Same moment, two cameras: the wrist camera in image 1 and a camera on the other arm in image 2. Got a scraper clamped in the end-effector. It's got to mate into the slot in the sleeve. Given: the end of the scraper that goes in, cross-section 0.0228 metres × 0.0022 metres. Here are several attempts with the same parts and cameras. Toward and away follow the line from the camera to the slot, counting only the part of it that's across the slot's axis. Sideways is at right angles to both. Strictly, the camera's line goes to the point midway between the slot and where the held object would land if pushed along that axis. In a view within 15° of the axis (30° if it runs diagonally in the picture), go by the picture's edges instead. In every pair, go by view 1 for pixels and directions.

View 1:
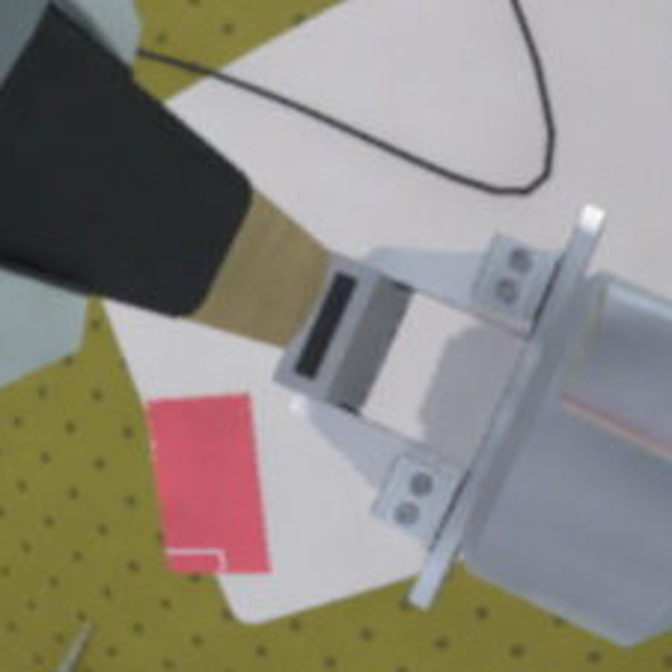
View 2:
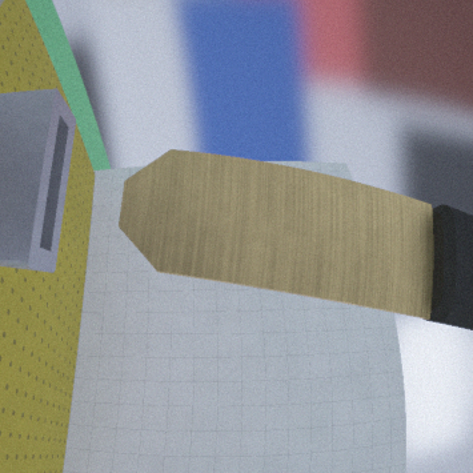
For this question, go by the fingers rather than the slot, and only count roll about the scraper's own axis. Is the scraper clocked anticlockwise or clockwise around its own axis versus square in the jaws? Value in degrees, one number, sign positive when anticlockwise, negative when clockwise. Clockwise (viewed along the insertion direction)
-19
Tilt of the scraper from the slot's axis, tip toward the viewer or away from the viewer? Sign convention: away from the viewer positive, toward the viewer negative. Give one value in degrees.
0
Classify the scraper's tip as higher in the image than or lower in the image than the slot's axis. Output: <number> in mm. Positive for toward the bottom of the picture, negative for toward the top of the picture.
-3.3
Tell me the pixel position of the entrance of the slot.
(325,325)
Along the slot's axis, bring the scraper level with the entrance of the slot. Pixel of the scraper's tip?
(328,311)
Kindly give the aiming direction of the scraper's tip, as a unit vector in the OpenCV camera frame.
[0.27, 0.05, 0.96]

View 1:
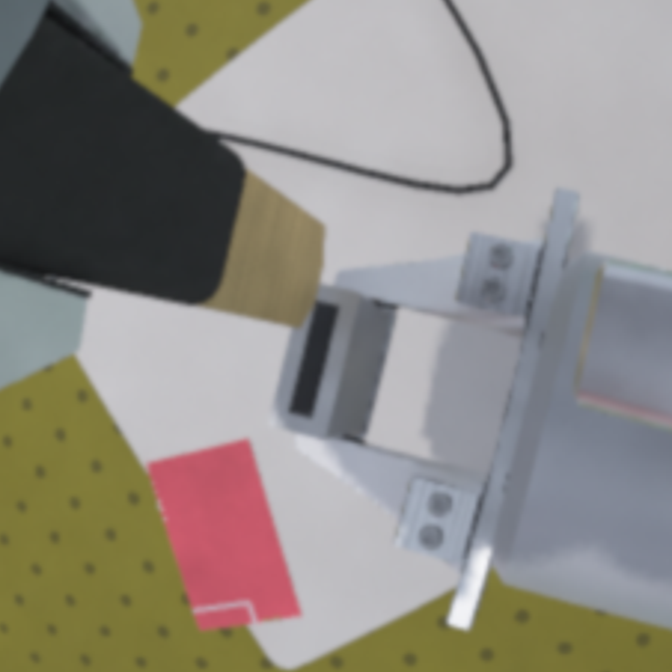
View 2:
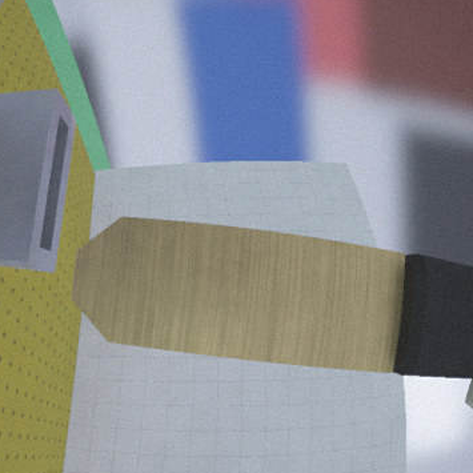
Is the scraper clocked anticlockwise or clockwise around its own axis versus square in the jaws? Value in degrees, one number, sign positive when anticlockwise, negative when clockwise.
-6
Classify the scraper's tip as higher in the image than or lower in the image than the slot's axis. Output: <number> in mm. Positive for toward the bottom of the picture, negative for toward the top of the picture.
-16.9
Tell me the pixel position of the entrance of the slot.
(313,359)
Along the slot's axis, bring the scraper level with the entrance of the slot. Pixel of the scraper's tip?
(324,284)
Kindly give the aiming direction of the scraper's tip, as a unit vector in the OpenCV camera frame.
[0.28, 0.00, 0.96]

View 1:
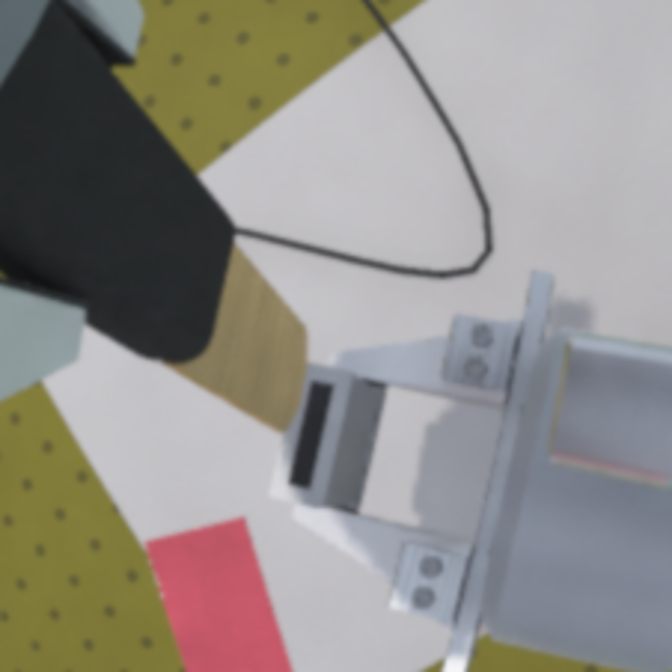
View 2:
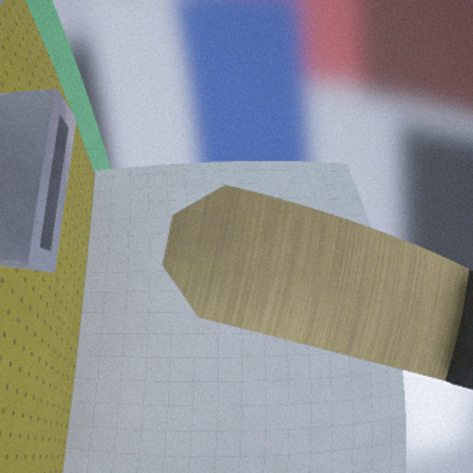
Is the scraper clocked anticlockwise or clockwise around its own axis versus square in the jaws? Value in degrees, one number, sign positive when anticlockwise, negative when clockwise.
0
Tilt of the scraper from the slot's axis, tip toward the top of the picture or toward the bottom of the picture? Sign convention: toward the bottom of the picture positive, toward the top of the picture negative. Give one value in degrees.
+6
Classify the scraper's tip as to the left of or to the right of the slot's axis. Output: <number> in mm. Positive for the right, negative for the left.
+3.5
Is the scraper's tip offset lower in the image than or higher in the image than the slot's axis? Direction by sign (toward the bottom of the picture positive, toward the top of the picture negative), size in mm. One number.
-8.8
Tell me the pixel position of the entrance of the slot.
(310,434)
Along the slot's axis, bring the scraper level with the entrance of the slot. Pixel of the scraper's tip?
(324,398)
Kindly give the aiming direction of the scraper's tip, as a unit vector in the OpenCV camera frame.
[0.25, 0.23, 0.94]
